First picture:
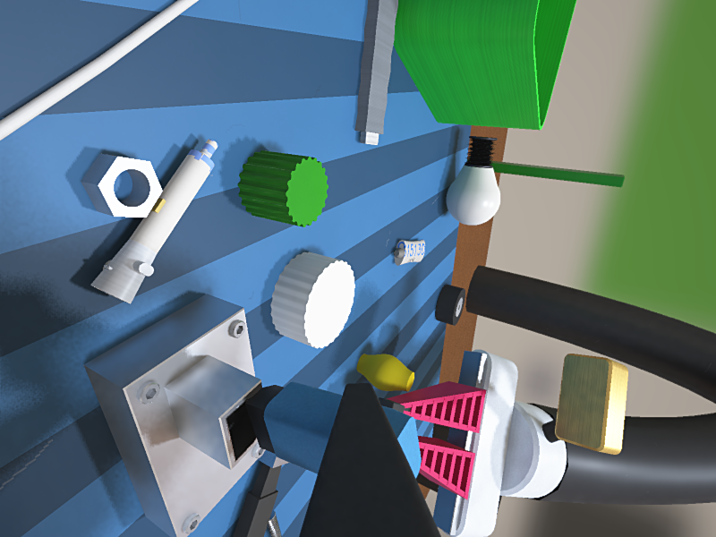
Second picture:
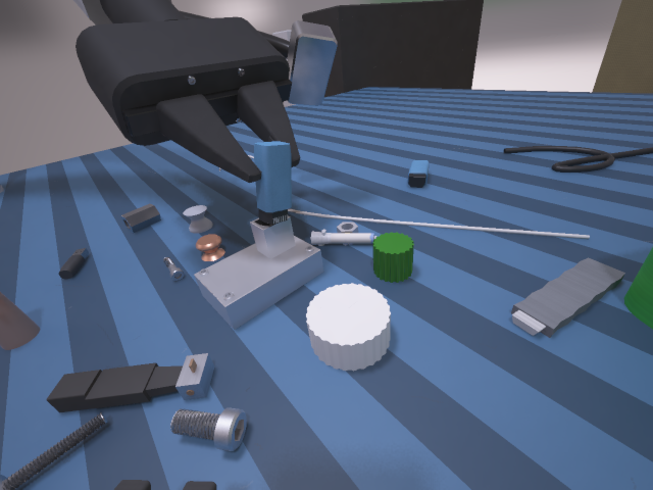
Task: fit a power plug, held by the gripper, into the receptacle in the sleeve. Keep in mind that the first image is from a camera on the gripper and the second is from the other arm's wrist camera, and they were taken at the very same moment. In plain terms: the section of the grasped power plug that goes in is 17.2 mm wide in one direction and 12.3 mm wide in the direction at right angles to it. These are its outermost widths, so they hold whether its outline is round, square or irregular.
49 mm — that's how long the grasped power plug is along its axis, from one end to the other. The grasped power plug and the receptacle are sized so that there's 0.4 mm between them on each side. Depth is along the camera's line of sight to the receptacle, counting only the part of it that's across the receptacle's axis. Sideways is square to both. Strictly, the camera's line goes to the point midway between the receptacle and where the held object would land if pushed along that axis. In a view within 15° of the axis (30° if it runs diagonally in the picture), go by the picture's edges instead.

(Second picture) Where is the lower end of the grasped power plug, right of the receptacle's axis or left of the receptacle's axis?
right
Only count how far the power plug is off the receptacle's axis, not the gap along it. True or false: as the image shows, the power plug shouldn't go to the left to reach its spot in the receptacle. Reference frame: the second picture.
False
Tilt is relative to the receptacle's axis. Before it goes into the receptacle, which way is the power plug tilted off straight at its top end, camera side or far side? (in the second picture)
Far side
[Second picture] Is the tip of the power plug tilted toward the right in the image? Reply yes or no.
no
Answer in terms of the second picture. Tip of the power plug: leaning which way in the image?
Left
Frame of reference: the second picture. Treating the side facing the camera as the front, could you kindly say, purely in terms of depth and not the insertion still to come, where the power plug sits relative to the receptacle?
In front of it
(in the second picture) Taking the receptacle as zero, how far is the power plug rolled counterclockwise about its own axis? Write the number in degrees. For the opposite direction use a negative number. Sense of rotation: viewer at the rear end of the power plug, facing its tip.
0
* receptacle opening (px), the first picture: (247, 424)
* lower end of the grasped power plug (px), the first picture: (265, 412)
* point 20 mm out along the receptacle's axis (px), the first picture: (299, 453)
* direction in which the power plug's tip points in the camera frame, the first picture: [-0.84, -0.05, 0.54]
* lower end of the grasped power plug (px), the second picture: (275, 219)
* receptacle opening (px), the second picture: (270, 219)
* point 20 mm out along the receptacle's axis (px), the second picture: (263, 192)
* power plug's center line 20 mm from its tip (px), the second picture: (274, 190)
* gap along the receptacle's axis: 1.8 mm
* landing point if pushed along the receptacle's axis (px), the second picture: (275, 221)
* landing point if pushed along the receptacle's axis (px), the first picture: (261, 409)
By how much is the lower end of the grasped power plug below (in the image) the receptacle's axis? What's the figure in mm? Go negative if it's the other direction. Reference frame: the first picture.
-5.6
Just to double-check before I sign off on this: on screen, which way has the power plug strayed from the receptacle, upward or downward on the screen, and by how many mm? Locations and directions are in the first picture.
Upward, 5.6 mm
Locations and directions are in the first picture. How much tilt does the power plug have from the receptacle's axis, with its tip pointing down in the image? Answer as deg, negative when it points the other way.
6
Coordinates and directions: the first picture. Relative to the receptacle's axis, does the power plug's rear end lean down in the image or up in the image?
up
